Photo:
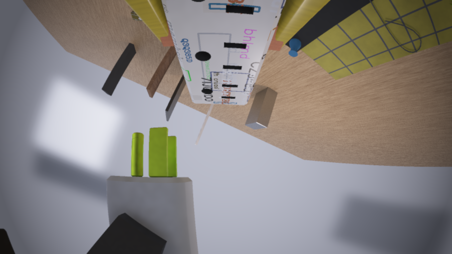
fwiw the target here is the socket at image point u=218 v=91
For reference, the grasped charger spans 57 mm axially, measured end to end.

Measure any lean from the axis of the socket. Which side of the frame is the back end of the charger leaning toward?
Right
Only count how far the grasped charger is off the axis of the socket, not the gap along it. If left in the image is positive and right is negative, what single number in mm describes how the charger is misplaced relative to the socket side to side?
+27.3 mm
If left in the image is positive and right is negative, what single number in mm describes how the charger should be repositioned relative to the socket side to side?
-27.3 mm
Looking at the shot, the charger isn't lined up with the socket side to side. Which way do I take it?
Right
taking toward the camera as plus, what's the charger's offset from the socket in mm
+11.1 mm
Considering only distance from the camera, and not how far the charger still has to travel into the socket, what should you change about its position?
Move it farther from the camera
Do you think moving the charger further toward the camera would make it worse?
Yes
